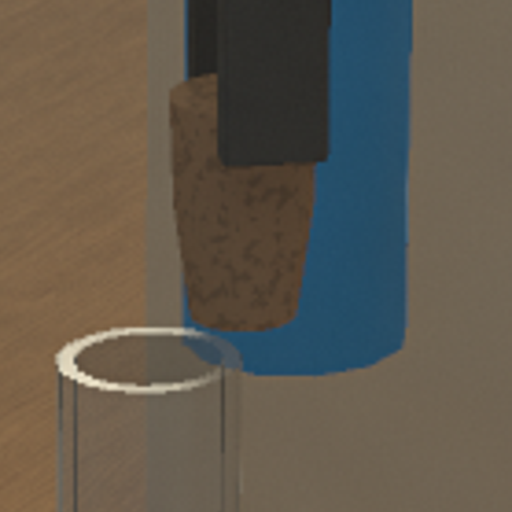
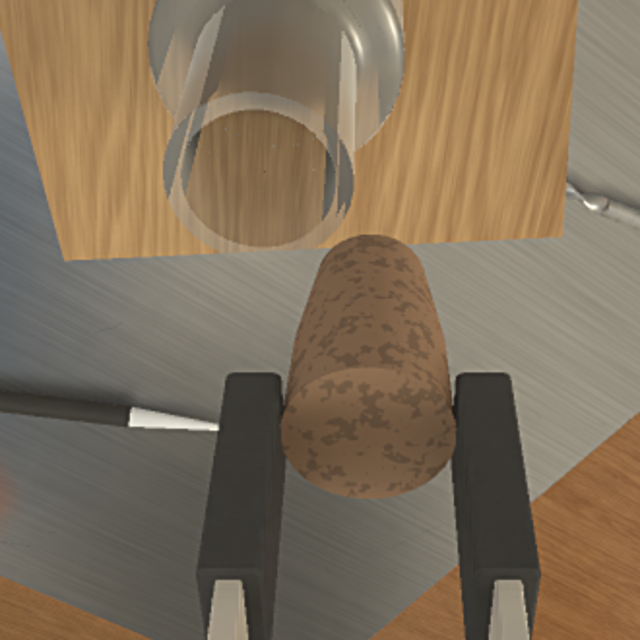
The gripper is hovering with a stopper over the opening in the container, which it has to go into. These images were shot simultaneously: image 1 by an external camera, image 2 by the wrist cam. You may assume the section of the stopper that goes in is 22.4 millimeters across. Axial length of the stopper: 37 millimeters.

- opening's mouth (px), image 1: [149, 358]
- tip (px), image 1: [243, 313]
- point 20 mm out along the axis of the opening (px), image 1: [150, 237]
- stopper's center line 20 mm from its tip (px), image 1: [244, 195]
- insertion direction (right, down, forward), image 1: [-0.04, 0.97, 0.22]
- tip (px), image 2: [371, 280]
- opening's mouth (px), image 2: [258, 181]
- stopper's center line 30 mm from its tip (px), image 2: [368, 401]
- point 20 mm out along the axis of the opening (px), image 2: [247, 255]
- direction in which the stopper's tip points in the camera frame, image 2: [0.01, -0.64, 0.77]
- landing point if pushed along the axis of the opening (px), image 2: [371, 279]
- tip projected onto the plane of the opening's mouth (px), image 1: [243, 314]
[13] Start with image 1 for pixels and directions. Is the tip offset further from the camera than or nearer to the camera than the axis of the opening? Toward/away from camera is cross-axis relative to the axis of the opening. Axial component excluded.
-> further
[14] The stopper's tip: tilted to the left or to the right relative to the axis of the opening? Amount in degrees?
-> right, 0.2°
